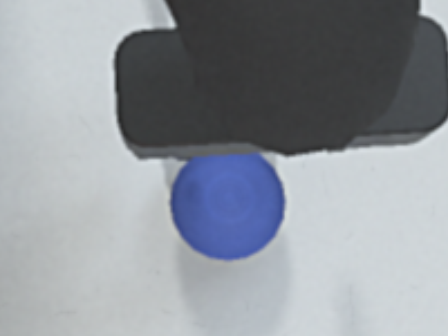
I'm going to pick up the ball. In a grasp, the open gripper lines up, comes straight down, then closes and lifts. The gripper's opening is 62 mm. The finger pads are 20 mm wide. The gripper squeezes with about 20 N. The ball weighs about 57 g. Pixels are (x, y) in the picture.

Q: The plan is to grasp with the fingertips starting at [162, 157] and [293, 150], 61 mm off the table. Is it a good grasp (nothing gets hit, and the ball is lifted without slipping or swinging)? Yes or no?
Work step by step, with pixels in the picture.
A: Way in: clear.
Between the pads: nothing. They close 7 mm short of it.
Answer: No
